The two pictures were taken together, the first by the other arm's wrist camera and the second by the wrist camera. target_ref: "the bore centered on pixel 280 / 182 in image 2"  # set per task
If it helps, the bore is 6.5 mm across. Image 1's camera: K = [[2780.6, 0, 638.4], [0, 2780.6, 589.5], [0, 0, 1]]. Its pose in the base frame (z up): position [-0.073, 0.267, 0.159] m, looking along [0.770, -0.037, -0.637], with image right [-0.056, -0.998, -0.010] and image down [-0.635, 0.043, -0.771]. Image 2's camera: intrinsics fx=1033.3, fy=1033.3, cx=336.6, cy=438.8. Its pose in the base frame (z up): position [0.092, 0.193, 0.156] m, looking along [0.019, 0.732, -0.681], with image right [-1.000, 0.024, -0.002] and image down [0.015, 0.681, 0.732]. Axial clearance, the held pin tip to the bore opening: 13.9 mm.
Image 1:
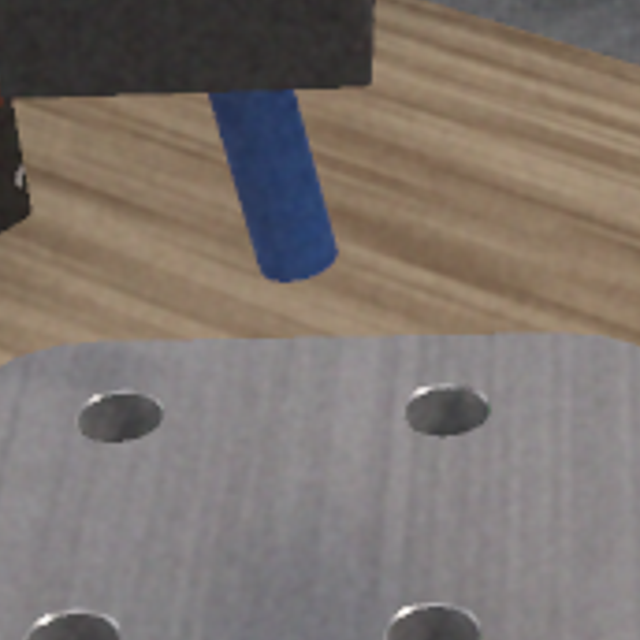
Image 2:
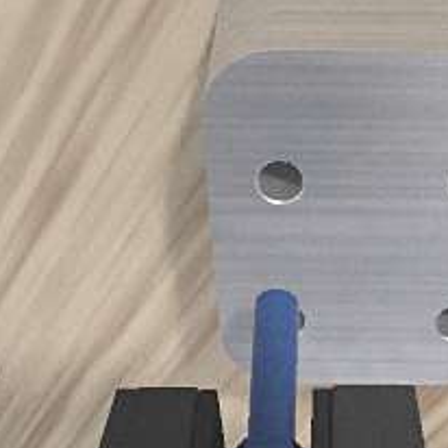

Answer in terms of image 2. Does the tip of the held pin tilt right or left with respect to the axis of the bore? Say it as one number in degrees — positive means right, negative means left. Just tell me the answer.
-1
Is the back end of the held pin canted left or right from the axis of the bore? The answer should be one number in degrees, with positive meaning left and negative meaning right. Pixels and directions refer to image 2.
-1
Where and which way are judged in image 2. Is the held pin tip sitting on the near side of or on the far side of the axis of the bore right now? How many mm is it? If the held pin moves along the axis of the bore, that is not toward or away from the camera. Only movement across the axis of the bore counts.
Far side, 10.2 mm
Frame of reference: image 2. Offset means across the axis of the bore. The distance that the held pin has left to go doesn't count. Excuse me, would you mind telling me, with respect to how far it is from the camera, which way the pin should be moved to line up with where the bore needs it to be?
Nearer the camera
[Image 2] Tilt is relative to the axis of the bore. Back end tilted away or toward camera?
away
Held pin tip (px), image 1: (298, 258)
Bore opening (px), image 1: (446, 409)
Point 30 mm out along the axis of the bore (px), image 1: (423, 64)
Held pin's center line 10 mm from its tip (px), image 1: (265, 143)
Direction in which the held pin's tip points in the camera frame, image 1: [0.16, 0.76, 0.64]
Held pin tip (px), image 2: (276, 304)
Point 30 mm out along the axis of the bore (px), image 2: (270, 324)
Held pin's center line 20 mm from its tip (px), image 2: (272, 423)
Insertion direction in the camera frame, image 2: [0.00, -0.73, 0.68]
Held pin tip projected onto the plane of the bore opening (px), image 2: (280, 243)
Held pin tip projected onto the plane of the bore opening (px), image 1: (314, 410)
